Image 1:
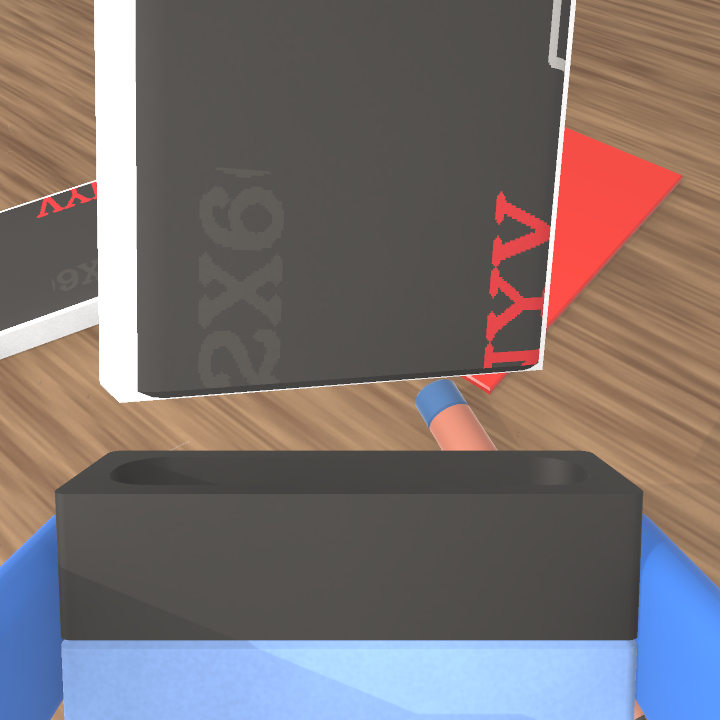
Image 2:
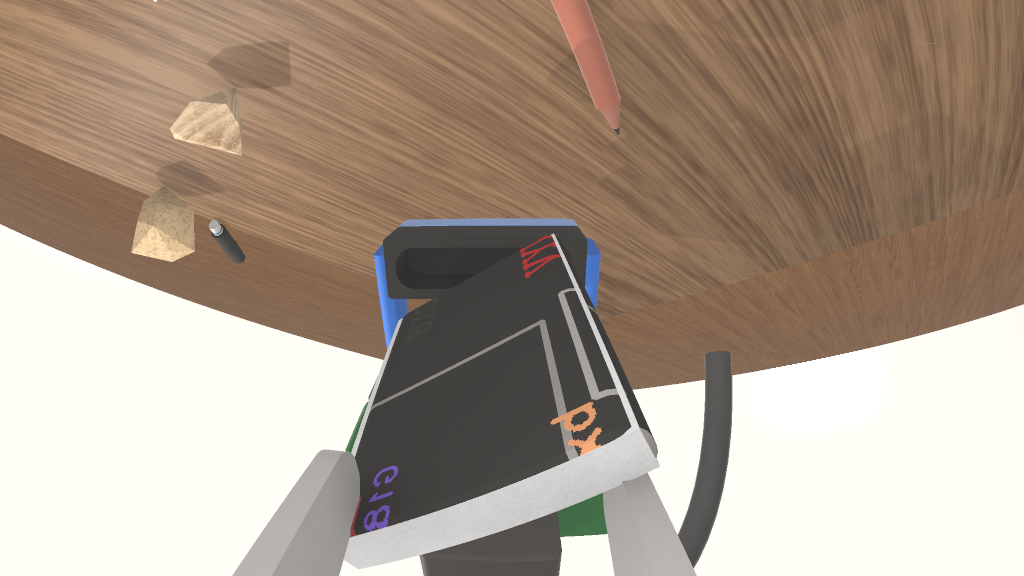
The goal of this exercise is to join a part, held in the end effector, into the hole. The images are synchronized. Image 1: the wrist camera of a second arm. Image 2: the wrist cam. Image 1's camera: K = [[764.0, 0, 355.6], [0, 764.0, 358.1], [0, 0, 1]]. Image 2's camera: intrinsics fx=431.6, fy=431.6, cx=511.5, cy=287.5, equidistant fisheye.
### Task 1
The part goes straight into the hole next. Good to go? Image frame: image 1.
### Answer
Not yet. Swing the part's tail end 3° left and 4° away from the camera, pivoting on its leading end. Turn it 30° clockwise, as seen from its tail end. Move the part 3 mm away from the camera. Then slide it straight in.
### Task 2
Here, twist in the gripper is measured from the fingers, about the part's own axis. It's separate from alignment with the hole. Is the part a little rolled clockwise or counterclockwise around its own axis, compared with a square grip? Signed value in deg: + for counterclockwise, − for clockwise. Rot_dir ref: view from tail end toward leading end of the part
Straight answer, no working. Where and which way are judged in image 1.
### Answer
30
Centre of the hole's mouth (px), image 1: [349, 469]
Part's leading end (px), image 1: [348, 375]
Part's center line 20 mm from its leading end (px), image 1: [354, 227]
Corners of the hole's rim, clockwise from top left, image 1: [95, 484], [130, 456], [569, 456], [603, 484]
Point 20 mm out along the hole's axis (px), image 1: [349, 330]
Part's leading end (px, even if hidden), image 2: [481, 289]
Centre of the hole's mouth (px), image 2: [484, 268]
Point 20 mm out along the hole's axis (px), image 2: [480, 286]
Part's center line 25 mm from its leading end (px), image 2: [479, 325]
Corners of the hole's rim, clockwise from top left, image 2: [394, 248], [575, 247], [573, 288], [397, 288]
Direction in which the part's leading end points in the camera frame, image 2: [-0.05, -0.41, 0.91]
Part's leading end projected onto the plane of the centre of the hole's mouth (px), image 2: [484, 276]
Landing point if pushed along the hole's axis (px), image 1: [348, 475]
